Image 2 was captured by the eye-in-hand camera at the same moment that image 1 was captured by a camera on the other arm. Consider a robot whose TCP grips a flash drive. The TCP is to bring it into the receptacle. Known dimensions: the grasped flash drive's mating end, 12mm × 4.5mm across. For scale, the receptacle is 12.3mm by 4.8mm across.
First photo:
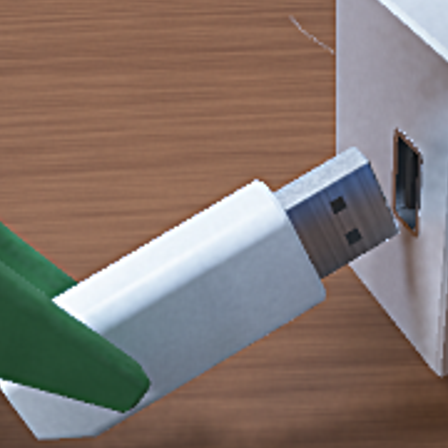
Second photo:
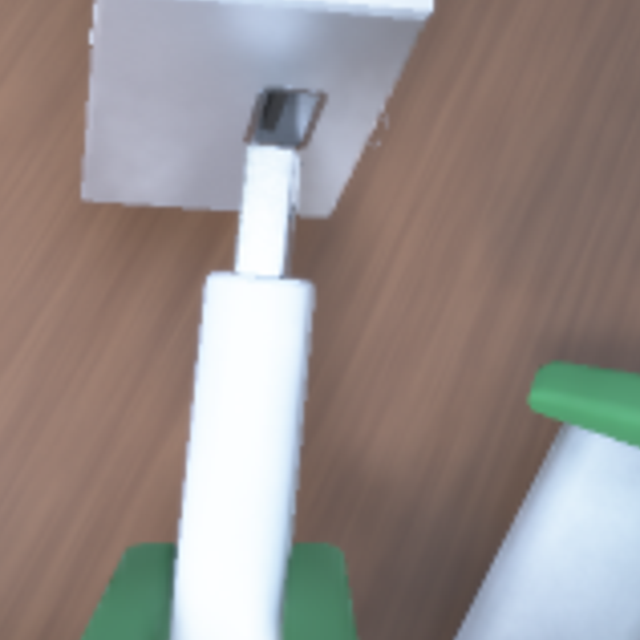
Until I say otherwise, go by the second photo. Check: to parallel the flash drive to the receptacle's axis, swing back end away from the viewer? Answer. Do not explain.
no

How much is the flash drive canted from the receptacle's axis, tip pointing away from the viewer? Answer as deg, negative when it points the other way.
-17

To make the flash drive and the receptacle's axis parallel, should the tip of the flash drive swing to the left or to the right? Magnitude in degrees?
left, 4 degrees

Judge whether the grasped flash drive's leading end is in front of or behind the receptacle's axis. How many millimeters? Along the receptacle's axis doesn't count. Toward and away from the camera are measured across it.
in front, 0.1 mm

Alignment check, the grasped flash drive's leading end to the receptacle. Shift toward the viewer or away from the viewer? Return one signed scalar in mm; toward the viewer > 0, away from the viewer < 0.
-0.1

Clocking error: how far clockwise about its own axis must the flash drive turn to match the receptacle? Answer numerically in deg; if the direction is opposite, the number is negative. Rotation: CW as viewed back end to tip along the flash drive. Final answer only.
11

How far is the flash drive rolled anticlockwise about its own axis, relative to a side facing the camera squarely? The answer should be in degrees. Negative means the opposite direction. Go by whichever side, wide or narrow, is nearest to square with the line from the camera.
4

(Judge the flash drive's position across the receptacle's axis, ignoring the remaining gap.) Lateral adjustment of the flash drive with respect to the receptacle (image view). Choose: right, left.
Right
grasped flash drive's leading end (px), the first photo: (378, 189)
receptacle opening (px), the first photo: (406, 183)
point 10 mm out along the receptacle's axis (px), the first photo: (335, 208)
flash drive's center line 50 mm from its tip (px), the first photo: (24, 398)
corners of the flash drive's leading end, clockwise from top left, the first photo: (353, 144), (369, 160), (401, 232), (386, 216)
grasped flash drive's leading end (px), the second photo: (275, 152)
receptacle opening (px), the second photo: (284, 119)
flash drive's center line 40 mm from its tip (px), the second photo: (233, 588)
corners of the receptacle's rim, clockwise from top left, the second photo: (268, 90), (319, 94), (298, 145), (251, 142)
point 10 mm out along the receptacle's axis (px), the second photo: (282, 215)
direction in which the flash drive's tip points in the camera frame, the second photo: [0.09, -0.98, 0.19]
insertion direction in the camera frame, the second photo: [0.00, -0.88, 0.47]
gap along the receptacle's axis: 3.6 mm
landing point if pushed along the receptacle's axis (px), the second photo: (276, 118)
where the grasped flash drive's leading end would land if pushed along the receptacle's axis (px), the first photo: (403, 180)
